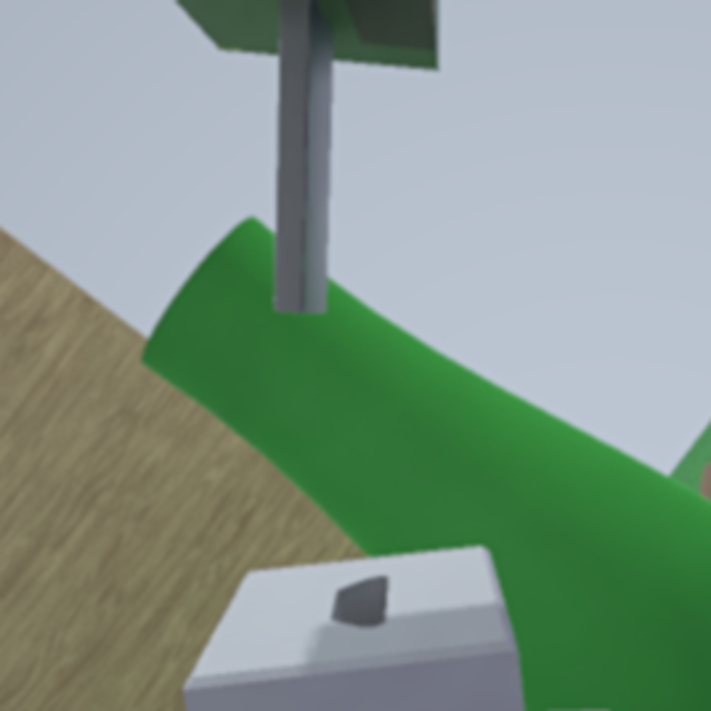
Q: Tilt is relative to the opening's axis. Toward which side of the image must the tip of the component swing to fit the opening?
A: Right
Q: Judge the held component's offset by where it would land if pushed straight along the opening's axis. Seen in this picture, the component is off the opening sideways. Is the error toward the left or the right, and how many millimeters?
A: Toward the left, 1.0 mm
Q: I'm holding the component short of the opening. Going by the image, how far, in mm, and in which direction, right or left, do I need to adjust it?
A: 1.0 mm, right
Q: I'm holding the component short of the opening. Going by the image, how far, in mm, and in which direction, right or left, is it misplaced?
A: 1.0 mm, left
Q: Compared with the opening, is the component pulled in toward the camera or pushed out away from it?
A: Pulled in
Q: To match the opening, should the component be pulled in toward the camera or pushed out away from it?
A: Pushed out
